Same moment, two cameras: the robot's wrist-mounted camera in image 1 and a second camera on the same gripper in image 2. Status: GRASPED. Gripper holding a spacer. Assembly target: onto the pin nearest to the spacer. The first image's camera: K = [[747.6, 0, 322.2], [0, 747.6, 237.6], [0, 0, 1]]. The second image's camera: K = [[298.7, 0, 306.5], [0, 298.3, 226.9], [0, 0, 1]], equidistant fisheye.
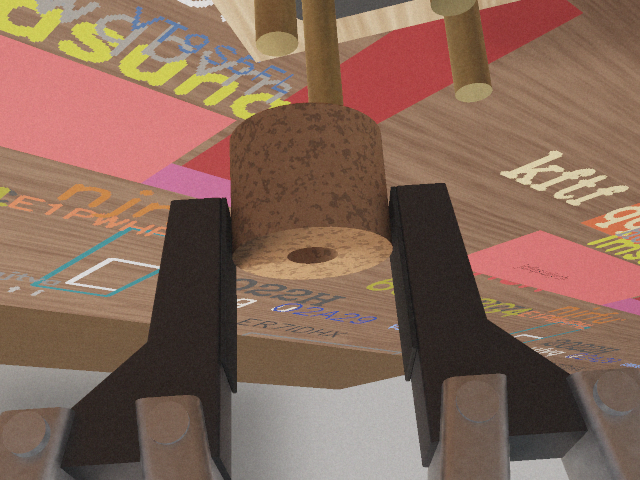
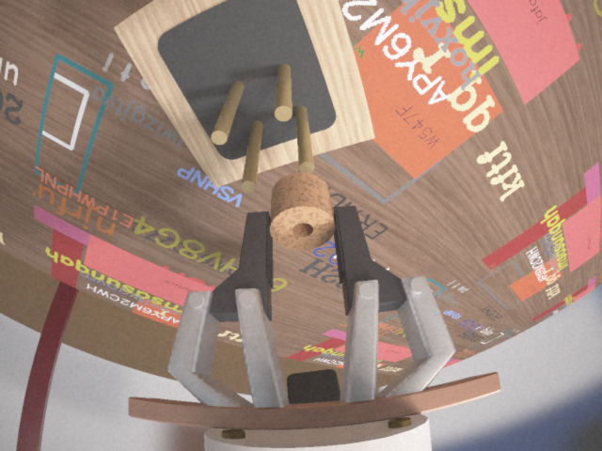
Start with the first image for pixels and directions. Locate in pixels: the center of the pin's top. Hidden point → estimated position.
[277, 44]
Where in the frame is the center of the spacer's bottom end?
[305, 140]
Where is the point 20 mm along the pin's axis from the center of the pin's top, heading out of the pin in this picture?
[283, 164]
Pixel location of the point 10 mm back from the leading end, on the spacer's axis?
[309, 204]
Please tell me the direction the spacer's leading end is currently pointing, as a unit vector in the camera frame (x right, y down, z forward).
[-0.06, -0.94, 0.34]
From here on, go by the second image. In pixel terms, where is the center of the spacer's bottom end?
[300, 195]
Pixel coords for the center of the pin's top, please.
[306, 168]
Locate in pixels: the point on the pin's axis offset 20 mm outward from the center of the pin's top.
[309, 200]
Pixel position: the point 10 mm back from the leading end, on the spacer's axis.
[301, 214]
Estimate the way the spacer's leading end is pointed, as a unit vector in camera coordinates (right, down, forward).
[-0.06, -0.74, 0.67]
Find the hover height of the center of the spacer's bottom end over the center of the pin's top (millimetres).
16.4
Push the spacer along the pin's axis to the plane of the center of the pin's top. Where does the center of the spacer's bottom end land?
[298, 169]
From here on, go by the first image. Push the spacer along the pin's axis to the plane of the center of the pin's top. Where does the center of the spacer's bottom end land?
[298, 42]
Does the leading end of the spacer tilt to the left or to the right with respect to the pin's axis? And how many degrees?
0 degrees
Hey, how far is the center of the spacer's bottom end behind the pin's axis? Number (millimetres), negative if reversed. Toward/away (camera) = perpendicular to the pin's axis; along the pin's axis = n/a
-0.2
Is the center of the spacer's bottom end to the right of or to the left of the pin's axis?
right
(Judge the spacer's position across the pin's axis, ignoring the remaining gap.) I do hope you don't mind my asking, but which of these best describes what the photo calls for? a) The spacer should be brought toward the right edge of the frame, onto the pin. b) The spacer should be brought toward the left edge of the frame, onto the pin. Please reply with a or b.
b
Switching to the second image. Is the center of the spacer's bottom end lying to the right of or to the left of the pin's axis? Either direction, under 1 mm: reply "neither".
left
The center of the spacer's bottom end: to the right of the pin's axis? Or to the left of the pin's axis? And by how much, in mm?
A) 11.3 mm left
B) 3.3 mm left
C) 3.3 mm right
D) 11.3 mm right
B
